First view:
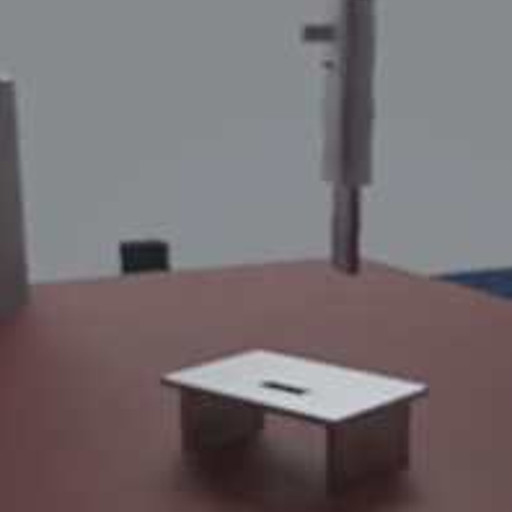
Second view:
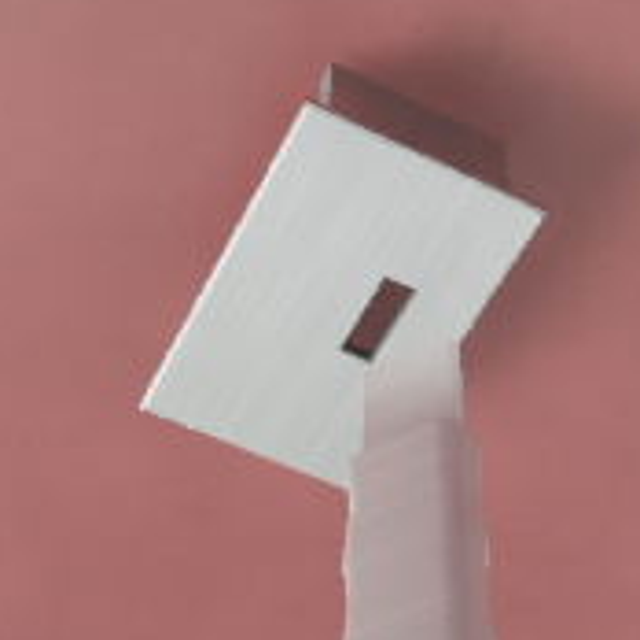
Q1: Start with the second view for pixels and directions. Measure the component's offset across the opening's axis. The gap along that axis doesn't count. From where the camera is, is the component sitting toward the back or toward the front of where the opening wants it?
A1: front
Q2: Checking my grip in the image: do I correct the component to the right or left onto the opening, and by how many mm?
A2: Left, 4 mm
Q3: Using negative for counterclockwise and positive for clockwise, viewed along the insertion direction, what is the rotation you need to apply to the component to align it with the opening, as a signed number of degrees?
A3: -32°
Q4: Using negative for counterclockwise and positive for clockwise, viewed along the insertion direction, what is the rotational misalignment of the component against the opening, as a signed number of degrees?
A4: +32°
